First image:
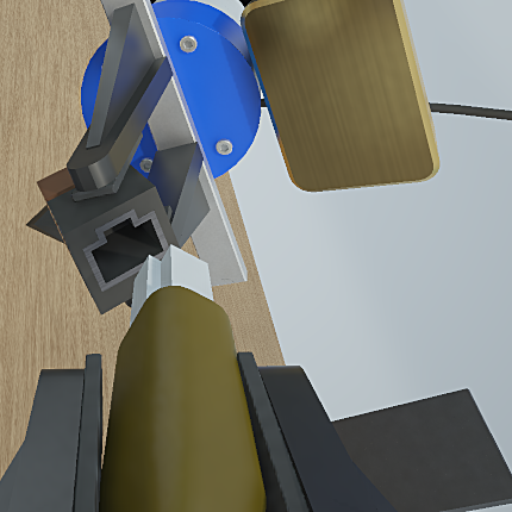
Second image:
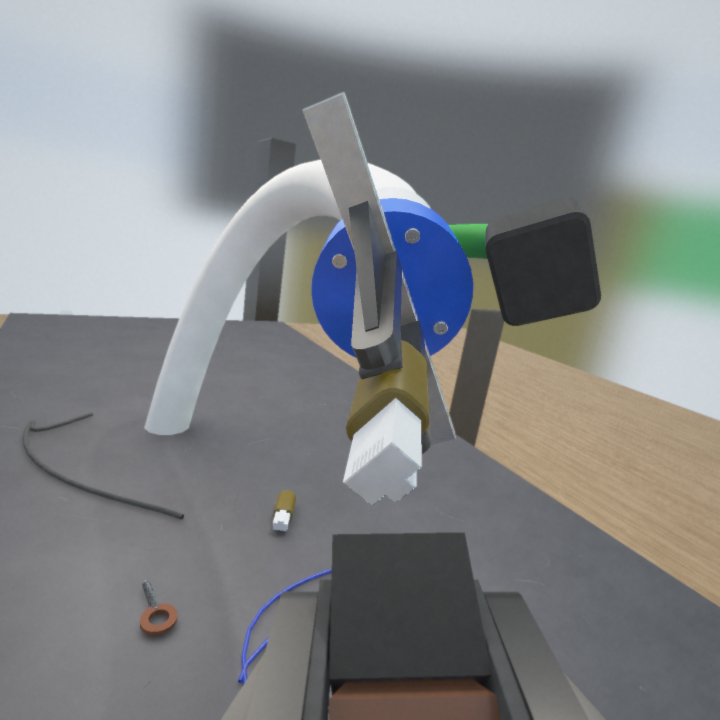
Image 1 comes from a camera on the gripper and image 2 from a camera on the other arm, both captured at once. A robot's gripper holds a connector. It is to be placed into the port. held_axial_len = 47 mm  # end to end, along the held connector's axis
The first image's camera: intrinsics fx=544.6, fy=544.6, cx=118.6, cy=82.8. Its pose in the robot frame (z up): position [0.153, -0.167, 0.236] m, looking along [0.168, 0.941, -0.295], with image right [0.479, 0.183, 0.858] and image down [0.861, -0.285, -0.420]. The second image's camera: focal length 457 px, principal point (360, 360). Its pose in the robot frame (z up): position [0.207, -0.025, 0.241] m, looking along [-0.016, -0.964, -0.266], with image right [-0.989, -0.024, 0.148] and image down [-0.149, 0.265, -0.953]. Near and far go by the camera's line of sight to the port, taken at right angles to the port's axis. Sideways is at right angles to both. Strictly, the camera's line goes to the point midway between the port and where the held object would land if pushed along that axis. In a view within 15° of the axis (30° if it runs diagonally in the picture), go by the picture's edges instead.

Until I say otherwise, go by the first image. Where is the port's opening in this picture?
(128, 250)
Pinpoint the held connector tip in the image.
(171, 282)
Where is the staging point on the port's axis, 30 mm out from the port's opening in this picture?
(203, 352)
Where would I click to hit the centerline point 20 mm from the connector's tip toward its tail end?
(174, 365)
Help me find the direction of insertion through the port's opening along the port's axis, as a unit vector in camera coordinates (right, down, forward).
[-0.31, -0.15, 0.94]
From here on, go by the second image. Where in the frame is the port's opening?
(394, 560)
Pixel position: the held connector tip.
(381, 475)
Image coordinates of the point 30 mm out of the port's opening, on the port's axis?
(382, 403)
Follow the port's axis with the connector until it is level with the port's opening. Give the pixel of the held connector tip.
(386, 552)
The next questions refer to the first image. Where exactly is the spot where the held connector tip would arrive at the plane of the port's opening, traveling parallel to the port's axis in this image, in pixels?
(144, 249)
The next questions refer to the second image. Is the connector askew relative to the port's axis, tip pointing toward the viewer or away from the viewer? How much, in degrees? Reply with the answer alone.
22° toward
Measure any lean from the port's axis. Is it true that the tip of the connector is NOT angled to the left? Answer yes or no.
no
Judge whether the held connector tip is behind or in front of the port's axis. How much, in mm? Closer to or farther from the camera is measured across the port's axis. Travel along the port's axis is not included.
3 mm in front
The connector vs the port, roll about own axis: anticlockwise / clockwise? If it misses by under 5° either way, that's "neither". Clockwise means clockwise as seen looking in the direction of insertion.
Anticlockwise
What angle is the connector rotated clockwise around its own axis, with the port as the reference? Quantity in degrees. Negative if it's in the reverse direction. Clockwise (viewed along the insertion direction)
-41
